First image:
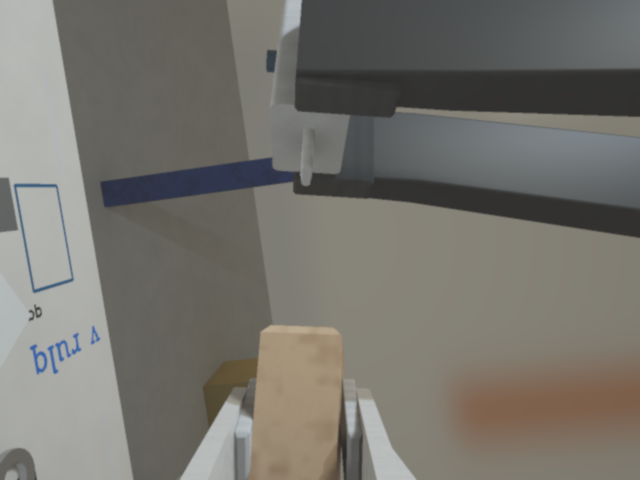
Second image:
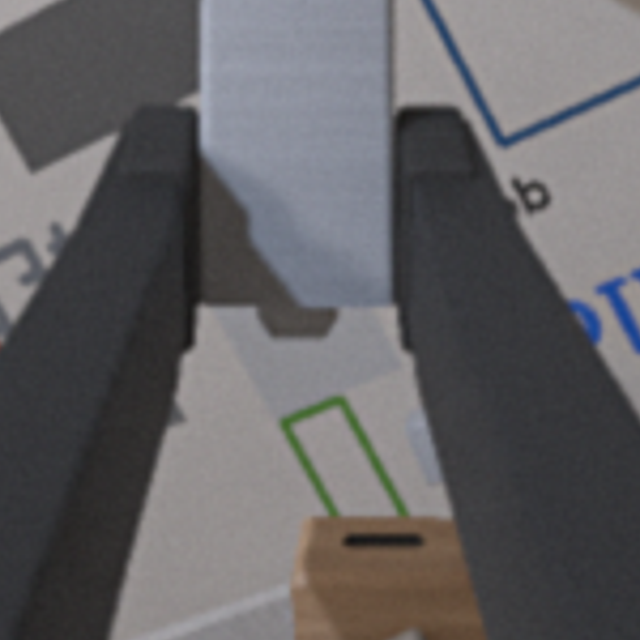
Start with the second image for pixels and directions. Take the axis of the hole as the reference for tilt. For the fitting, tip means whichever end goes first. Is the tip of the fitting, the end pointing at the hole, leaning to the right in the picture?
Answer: No
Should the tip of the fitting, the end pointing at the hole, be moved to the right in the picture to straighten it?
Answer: Yes
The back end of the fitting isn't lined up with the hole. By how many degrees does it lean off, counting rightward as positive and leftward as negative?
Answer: +5°
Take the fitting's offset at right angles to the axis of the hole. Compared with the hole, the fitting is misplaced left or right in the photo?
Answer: Left
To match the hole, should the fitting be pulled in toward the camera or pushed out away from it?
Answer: Pulled in
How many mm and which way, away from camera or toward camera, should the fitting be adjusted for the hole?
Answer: 1.4 mm toward the camera.
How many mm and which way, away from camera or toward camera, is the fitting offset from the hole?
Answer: 1.4 mm away from the camera.
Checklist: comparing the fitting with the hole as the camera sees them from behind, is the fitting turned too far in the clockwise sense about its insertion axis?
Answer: No
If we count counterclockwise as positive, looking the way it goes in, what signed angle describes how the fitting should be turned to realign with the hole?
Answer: -7°
